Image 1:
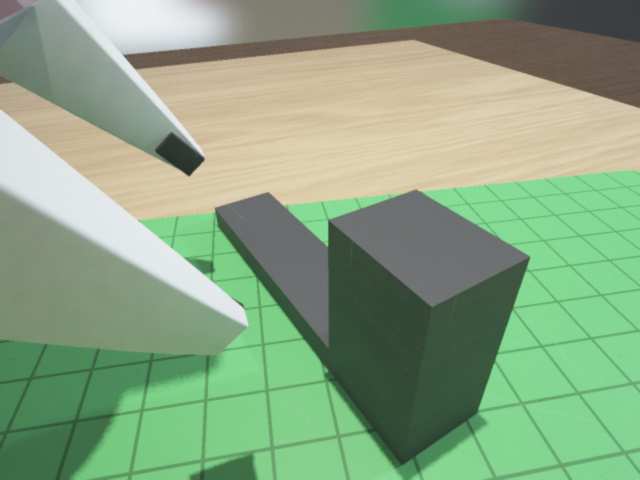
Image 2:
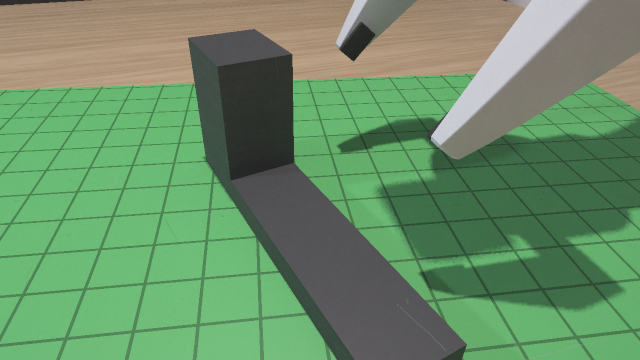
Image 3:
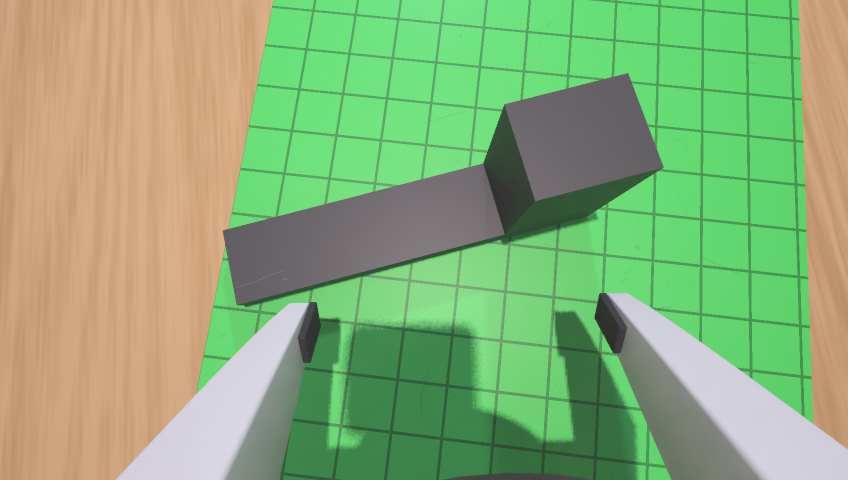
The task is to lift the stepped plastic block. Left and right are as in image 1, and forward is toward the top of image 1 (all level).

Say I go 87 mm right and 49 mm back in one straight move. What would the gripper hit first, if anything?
The stepped plastic block
